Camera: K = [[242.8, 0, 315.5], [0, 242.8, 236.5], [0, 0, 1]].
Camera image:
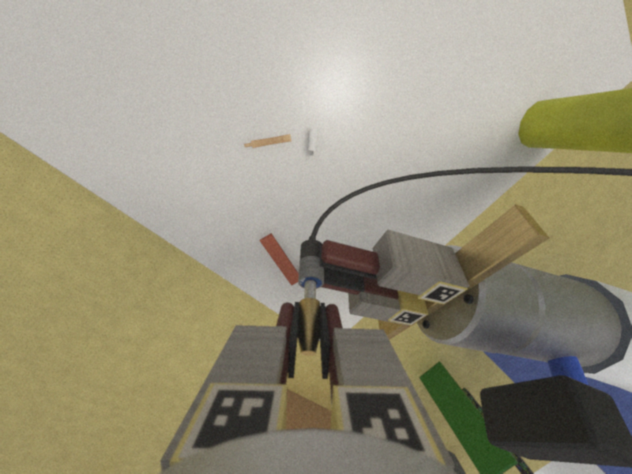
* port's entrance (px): (310, 282)
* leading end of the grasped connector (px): (310, 281)
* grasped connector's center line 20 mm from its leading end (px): (309, 321)
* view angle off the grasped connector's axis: 58°
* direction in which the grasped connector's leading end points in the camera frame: [0.01, -0.74, 0.67]
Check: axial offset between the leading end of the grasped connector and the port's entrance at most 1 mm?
yes
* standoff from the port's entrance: 0.02 cm
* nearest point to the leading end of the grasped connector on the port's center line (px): (310, 283)
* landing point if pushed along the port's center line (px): (310, 281)
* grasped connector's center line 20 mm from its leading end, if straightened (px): (309, 321)
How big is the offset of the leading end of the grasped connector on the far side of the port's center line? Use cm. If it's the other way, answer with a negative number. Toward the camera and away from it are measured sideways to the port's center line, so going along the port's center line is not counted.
-0.12
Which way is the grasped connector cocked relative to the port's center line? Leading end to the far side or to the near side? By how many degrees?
0°
